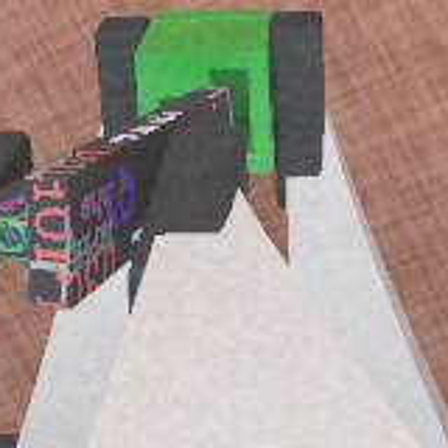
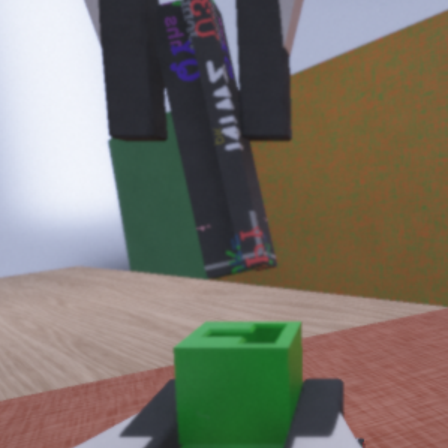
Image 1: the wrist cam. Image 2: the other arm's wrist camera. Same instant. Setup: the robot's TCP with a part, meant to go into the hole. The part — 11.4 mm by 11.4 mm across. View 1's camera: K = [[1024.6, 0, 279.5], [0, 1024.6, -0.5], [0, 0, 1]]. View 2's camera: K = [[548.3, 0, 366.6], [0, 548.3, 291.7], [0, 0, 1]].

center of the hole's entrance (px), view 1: (204, 114)

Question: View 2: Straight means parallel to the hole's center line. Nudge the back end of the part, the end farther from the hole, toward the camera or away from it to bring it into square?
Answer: Toward the camera

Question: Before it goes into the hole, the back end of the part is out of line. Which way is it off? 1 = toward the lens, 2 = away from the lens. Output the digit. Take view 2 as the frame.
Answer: 2
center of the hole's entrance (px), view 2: (243, 333)
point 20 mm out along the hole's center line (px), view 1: (190, 173)
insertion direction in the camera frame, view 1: [0.01, -0.25, 0.97]
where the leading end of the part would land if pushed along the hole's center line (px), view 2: (243, 329)
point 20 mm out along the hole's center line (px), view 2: (238, 220)
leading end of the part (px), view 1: (192, 127)

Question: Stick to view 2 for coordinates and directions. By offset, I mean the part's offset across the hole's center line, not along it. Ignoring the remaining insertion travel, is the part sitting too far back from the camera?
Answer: Yes.

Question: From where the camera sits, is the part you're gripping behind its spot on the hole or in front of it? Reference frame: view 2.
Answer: Behind
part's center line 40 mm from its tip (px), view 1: (57, 209)
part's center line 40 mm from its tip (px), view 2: (193, 55)
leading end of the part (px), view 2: (241, 272)
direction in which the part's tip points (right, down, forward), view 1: [0.24, -0.07, 0.97]
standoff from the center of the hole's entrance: 10.6 mm
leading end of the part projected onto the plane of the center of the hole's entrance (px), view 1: (199, 99)

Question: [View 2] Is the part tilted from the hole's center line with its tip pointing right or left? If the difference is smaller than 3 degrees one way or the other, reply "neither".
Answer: right

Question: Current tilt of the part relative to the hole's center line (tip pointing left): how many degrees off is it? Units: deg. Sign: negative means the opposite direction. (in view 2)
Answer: -10

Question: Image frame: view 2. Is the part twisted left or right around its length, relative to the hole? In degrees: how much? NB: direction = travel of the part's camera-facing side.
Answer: 0 degrees

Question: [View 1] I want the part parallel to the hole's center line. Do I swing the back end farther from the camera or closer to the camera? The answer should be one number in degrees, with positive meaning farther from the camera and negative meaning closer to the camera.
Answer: +7

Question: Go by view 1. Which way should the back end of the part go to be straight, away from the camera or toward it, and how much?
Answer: Away from the camera, 7 degrees.
